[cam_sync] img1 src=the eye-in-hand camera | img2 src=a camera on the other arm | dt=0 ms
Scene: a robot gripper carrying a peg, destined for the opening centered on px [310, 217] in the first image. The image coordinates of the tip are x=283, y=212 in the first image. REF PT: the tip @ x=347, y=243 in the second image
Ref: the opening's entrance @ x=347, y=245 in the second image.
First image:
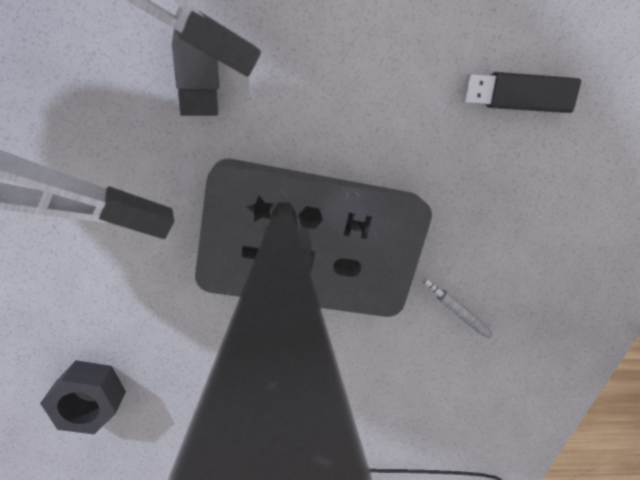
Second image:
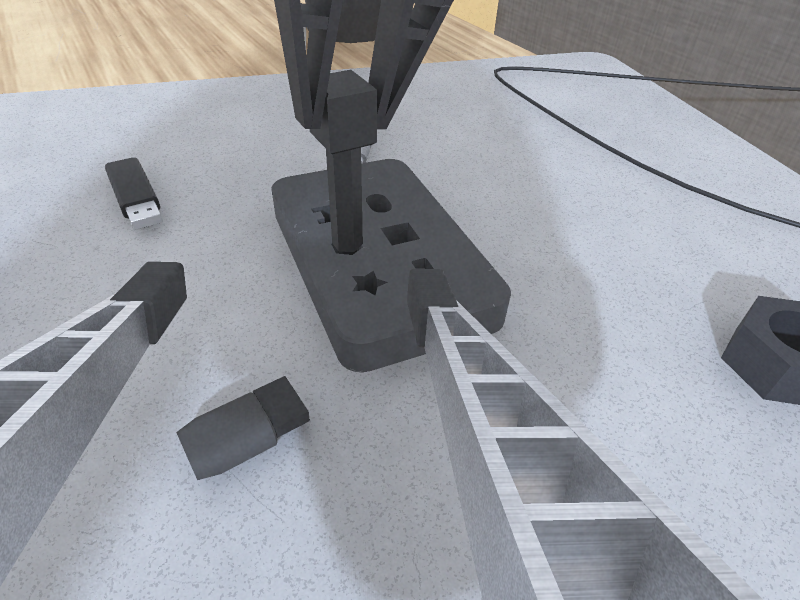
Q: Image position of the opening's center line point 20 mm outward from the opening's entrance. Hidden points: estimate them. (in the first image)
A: x=313, y=233

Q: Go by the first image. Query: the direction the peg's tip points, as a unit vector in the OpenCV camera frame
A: [-0.09, -0.36, 0.93]

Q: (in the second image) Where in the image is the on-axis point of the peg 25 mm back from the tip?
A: x=344, y=179

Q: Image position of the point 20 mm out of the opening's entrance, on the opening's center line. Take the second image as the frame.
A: x=344, y=200

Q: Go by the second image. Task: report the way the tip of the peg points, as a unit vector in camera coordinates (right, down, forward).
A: [-0.03, 0.73, 0.69]

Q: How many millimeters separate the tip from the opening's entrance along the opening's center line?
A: 11.4 mm

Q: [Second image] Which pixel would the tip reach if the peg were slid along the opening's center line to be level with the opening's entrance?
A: x=348, y=269

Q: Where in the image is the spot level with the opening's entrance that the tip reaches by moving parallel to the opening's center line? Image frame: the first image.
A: x=283, y=205

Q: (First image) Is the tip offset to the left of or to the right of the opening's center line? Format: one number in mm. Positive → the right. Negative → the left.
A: -11.3

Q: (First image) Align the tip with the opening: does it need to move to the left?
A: no

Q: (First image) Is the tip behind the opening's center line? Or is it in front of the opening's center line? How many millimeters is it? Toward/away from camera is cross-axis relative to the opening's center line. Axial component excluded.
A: 7.9 mm in front

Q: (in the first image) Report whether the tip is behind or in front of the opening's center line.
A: in front

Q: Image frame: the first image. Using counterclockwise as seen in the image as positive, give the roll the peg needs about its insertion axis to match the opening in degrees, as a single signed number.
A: -7

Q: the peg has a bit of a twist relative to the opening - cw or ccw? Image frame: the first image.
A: ccw

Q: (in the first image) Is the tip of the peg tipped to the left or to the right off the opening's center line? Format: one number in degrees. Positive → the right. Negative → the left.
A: 0
